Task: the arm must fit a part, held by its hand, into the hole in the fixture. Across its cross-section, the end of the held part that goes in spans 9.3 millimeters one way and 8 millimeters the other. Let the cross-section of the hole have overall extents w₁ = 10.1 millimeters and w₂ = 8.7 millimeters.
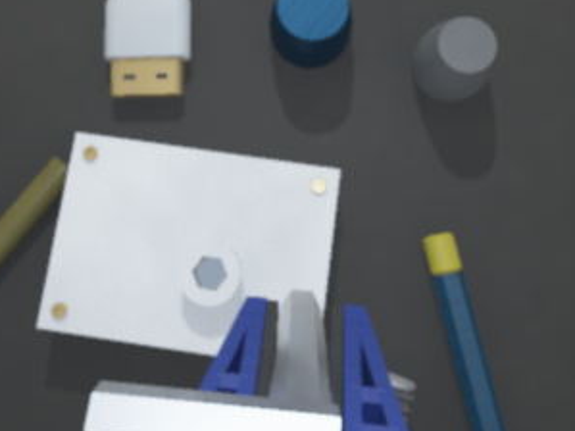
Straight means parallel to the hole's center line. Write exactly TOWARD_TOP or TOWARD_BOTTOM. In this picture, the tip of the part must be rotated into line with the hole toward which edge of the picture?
TOWARD_BOTTOM
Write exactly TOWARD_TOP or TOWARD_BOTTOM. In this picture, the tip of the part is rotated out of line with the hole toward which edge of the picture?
TOWARD_TOP
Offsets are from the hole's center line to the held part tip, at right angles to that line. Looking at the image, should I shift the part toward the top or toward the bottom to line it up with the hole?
Shift it toward the top of the image.
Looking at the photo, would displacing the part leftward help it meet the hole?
Yes
